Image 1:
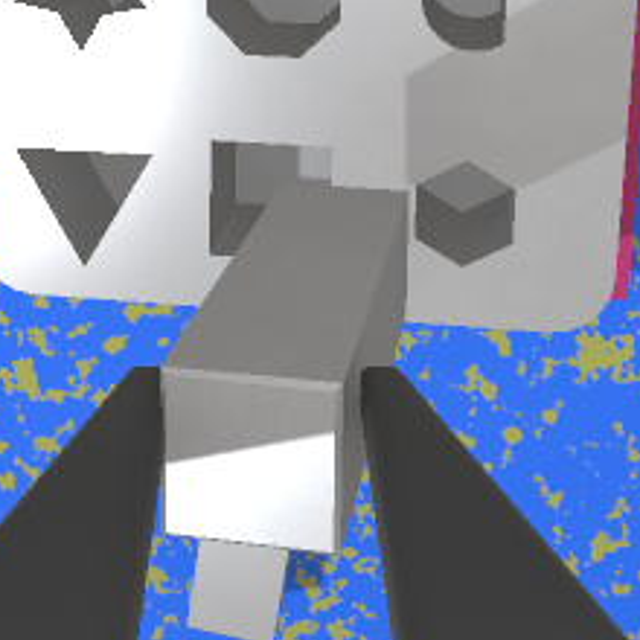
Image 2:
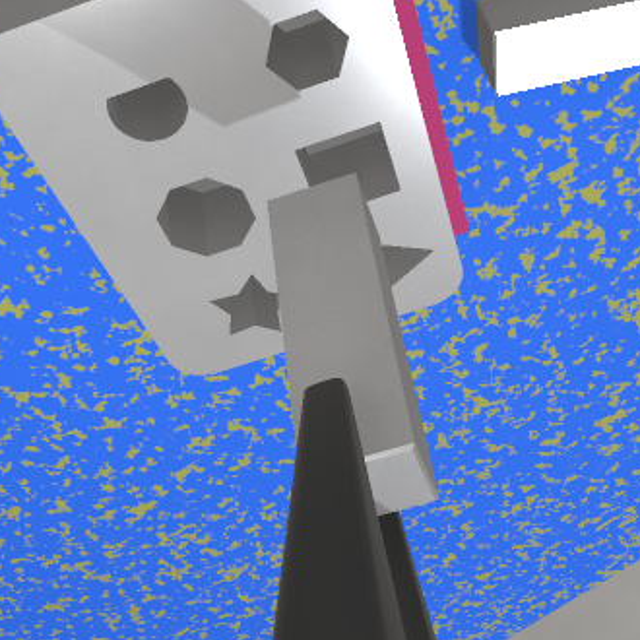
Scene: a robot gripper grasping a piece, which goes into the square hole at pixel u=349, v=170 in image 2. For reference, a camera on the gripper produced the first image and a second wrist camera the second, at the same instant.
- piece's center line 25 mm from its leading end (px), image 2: (339, 301)
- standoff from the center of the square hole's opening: 3.6 cm

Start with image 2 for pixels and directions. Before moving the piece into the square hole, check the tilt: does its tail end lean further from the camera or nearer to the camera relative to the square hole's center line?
further

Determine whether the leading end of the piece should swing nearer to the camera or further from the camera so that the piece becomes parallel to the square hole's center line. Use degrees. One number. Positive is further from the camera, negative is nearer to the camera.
4
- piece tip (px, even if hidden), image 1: (344, 246)
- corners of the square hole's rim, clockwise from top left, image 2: (294, 150), (380, 121), (401, 190), (321, 216)
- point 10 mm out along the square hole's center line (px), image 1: (262, 221)
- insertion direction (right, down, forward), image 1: [0.14, -0.22, 0.96]
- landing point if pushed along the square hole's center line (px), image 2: (305, 126)

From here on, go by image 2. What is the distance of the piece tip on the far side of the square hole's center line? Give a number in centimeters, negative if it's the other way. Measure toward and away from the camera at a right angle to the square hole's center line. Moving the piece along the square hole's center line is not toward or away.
-1.6

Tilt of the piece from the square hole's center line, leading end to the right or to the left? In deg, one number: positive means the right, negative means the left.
2

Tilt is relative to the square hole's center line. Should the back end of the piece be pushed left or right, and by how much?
Right, 2°
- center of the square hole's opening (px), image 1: (270, 202)
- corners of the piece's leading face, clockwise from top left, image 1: (287, 185), (405, 193), (402, 306), (286, 297)
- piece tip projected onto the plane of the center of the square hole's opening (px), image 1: (361, 173)
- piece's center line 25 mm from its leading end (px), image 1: (318, 307)
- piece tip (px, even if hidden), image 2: (324, 217)

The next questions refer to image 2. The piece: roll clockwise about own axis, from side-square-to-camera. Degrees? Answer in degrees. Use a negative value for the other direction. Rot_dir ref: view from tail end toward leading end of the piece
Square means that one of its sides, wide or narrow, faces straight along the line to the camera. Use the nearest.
-10
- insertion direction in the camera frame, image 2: [-0.15, -0.72, 0.67]

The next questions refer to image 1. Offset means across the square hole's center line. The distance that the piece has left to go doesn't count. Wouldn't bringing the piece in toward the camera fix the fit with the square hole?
No

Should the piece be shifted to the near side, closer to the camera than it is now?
No

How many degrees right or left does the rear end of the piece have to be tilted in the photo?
4° right.

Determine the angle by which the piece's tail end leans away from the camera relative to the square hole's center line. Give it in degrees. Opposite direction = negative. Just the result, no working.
-1
